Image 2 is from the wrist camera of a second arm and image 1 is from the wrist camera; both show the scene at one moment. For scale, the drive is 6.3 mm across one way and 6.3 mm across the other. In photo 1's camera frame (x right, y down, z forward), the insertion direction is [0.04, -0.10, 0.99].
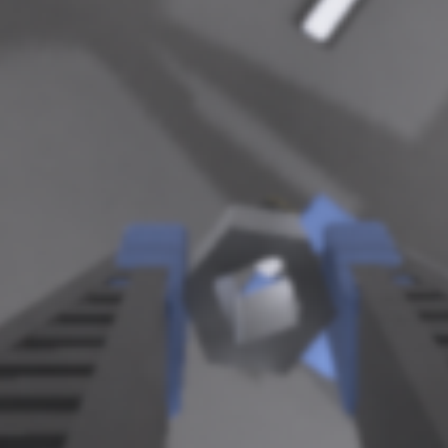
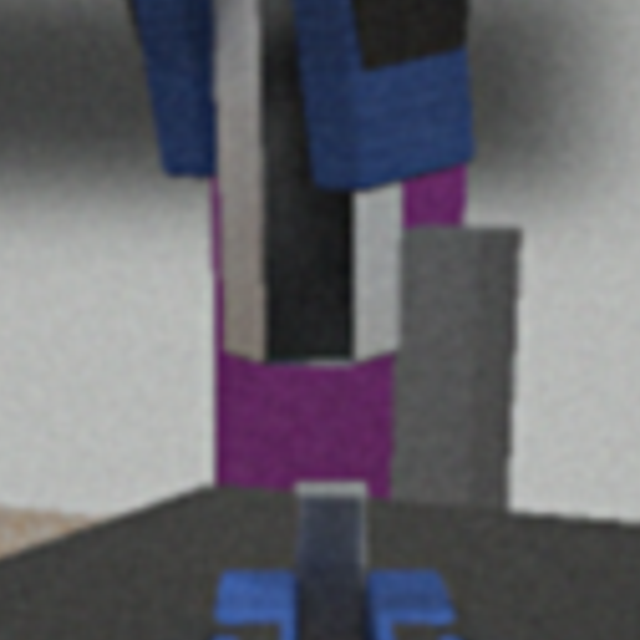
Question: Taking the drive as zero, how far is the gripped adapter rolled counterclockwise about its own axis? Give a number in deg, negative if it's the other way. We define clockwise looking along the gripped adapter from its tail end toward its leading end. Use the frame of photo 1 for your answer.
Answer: -31
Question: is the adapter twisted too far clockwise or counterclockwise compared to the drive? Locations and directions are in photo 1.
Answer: clockwise
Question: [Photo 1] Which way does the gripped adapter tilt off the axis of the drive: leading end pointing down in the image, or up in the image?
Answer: Up
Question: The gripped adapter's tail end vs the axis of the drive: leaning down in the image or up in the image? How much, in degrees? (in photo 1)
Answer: 2° down
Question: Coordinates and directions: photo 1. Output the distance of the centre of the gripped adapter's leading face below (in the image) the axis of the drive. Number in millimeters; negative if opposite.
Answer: 1.5
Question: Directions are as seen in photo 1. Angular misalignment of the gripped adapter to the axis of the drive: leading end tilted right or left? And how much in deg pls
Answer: 2° left
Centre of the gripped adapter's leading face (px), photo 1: (255, 262)
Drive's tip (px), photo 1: (266, 245)
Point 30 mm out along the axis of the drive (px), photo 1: (262, 258)
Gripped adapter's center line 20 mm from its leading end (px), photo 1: (256, 281)
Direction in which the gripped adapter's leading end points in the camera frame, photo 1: [0.01, -0.14, 0.99]
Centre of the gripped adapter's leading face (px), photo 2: (311, 352)
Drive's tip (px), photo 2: (331, 488)
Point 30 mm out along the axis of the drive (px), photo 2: (334, 142)
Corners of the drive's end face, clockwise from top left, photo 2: (296, 481), (364, 481), (367, 495), (296, 495)
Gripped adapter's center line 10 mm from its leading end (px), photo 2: (310, 236)
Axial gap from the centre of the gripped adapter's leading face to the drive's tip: 12.2 mm
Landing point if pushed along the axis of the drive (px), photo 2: (310, 488)
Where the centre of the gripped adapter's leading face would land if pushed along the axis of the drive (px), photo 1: (257, 256)
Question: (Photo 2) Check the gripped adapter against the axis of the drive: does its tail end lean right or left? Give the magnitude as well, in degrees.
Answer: 1° left
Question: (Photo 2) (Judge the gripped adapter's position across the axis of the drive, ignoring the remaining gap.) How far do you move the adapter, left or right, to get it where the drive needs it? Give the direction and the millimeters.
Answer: 1.9 mm right
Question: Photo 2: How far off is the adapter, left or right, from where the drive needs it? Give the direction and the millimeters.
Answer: 1.9 mm left
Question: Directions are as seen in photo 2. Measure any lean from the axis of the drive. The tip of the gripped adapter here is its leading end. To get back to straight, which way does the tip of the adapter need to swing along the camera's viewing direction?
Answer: Toward the camera
